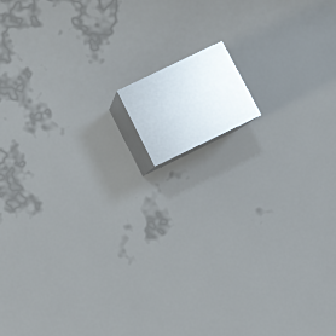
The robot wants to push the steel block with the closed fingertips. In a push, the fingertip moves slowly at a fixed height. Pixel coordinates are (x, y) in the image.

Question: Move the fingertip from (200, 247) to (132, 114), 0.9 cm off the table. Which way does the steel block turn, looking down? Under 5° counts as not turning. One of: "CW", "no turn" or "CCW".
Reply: CW
